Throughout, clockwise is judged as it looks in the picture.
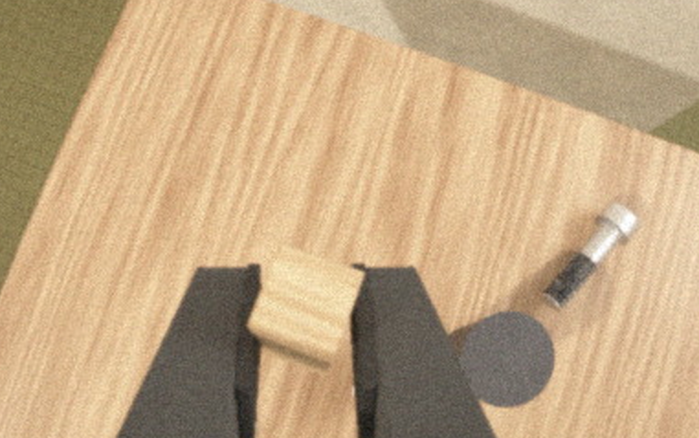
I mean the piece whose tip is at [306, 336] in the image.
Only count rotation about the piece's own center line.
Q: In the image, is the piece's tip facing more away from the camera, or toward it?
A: away
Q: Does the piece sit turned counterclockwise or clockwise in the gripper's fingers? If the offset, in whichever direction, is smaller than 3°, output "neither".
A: clockwise
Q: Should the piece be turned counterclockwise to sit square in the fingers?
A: yes
